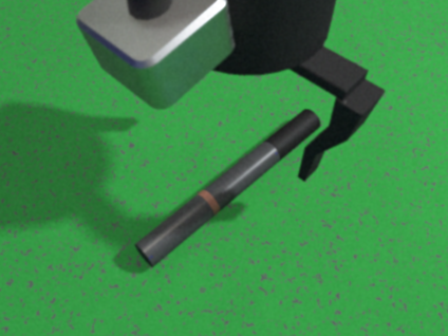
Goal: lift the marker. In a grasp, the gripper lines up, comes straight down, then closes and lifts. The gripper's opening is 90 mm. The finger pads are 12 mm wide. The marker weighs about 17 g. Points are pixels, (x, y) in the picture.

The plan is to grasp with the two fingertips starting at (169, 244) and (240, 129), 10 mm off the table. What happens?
A finger hits the marker on the way in.
